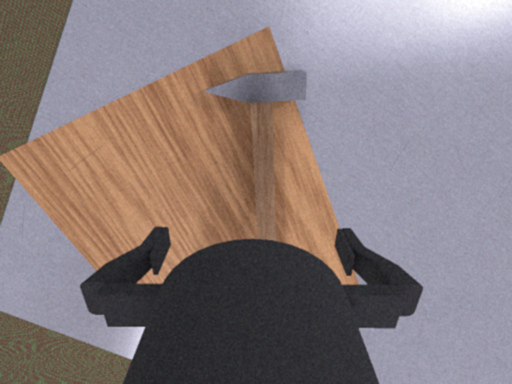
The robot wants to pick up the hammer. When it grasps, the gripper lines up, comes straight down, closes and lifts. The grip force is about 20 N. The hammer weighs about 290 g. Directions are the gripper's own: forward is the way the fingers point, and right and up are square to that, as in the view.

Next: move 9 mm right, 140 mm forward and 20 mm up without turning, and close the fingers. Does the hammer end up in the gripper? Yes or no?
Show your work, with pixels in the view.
Open fingertips: (216, 130) and (309, 131)
Their height above the table: 6 mm
Way in: clear.
The fingers overlap it by 10 mm from their tips.
Width at the pads: 19 mm
Once gripped, the pads press on it head-on.
Weight: about 290 g
Center of mass: (264, 108), 22 mm horizontally from the middle of where it's gripped
The pads can hold that.
Answer: Yes

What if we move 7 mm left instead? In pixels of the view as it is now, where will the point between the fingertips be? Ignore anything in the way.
(239, 237)

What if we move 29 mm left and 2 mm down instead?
(197, 239)

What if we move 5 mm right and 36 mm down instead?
(260, 287)

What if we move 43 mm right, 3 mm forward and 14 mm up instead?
(337, 211)
